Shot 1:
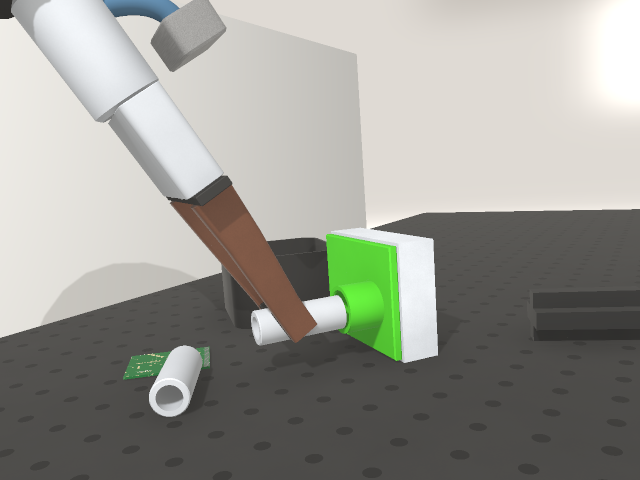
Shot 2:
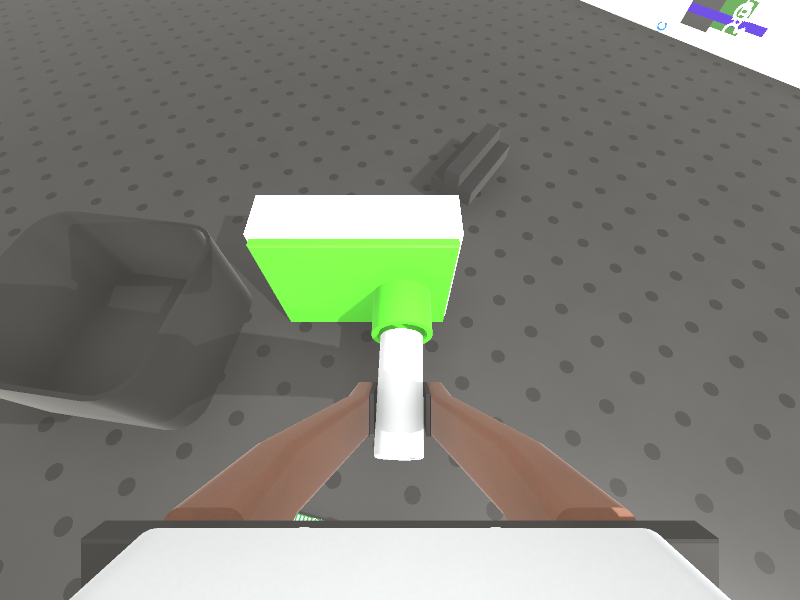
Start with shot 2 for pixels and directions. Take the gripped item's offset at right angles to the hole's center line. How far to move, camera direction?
1.3 mm toward the camera.

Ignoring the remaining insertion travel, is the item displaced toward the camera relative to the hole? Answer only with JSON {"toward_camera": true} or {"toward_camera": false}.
{"toward_camera": false}
